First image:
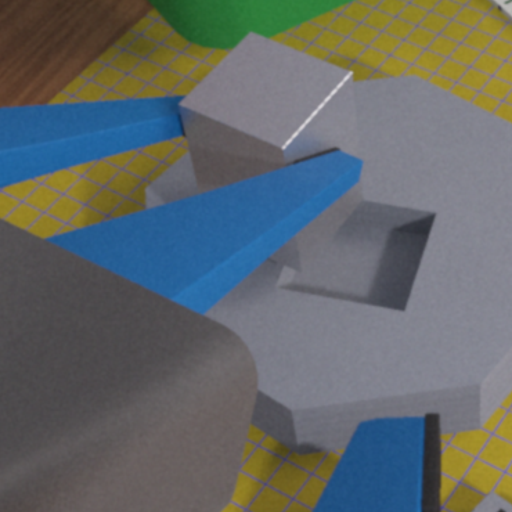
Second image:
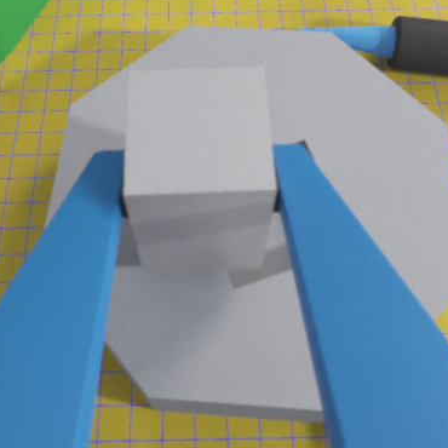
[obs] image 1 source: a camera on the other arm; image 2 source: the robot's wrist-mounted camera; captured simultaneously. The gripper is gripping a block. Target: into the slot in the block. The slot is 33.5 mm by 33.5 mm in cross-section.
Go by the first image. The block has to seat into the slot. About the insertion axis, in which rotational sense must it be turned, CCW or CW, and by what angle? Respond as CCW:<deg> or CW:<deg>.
CCW:16.5
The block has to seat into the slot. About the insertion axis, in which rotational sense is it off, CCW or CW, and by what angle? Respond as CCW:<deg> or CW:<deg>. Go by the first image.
CW:16.5
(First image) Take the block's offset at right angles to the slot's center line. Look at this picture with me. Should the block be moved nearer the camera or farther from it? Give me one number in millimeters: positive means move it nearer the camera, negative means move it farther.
+9 mm
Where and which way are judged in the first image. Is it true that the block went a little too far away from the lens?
Yes
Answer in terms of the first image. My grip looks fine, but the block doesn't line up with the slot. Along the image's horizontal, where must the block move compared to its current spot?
To the right of it.
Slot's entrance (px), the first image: (357, 249)
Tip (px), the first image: (286, 214)
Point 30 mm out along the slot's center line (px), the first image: (349, 168)
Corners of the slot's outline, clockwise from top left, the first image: (314, 191), (436, 212), (404, 311), (275, 287)
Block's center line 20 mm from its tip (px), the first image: (277, 159)
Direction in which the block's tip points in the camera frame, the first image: [-0.02, 0.61, 0.79]
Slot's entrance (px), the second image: (271, 209)
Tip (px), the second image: (200, 215)
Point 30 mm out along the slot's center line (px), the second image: (281, 155)
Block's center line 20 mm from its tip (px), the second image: (199, 180)
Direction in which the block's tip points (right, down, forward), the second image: [0.01, 0.55, 0.84]
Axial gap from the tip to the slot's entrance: 7 mm
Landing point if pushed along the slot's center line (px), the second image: (201, 225)
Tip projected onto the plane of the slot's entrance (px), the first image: (289, 231)
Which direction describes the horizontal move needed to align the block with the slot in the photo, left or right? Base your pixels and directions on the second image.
Right
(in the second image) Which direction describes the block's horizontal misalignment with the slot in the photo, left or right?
Left
